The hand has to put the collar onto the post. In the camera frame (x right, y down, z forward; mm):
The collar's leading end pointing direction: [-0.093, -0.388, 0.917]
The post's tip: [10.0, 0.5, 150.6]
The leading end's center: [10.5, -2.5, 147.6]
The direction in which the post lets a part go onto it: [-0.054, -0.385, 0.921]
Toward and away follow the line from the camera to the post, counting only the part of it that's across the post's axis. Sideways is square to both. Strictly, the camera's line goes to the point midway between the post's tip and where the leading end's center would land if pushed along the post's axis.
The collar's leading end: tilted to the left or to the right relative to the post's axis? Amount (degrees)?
2 deg left

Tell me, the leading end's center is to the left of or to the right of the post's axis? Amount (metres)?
0.002 m right

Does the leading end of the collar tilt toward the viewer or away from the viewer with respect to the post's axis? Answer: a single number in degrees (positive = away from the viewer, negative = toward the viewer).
-1

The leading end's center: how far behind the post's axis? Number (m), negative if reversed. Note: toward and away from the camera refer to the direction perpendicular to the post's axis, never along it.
-0.004
